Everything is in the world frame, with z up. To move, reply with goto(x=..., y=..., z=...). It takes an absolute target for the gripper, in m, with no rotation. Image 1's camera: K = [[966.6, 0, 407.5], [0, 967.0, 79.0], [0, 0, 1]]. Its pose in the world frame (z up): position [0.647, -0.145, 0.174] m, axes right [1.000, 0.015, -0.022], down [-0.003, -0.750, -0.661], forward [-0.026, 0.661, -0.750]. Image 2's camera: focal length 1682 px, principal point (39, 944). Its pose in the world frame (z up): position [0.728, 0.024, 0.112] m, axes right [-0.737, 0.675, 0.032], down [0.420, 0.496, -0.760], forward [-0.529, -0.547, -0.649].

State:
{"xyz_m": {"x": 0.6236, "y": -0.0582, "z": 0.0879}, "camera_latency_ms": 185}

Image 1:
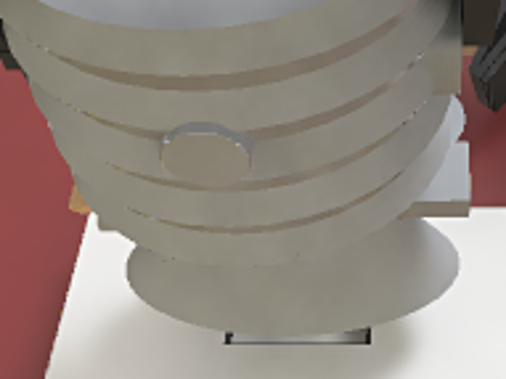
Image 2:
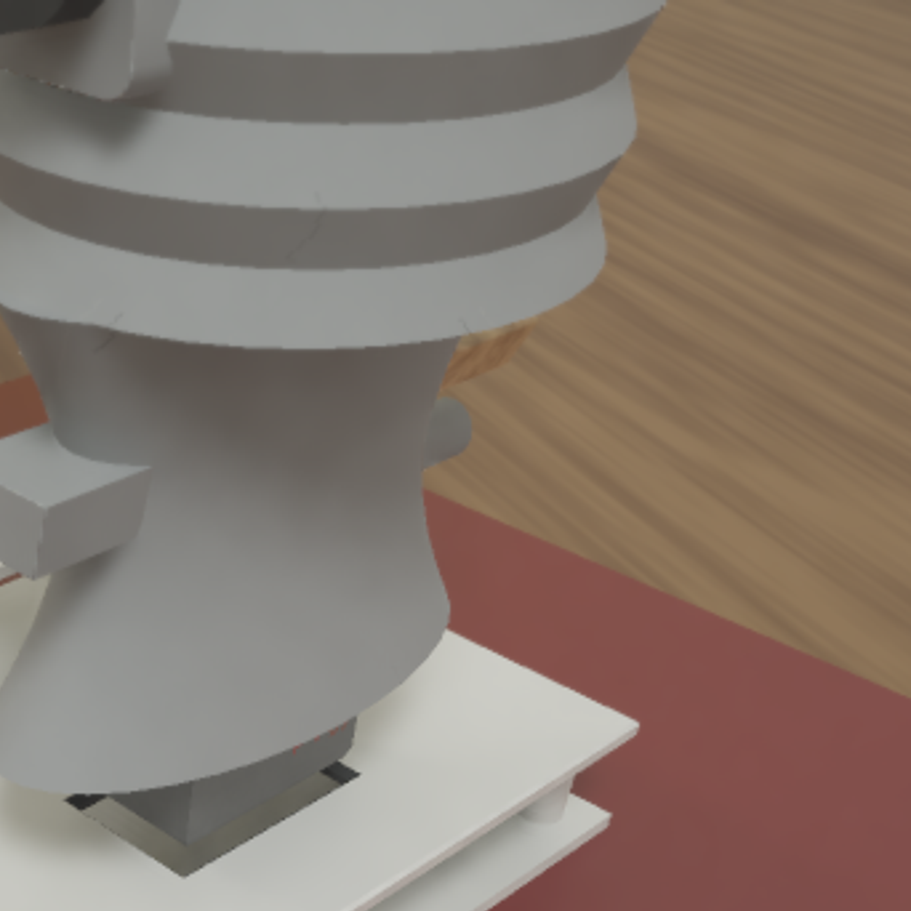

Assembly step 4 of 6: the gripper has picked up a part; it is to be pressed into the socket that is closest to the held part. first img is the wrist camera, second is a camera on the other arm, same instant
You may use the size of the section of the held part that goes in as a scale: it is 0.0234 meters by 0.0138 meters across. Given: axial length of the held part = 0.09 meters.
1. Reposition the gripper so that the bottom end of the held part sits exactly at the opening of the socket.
goto(x=0.6236, y=-0.0582, z=0.0859)
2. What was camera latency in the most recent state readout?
185 ms
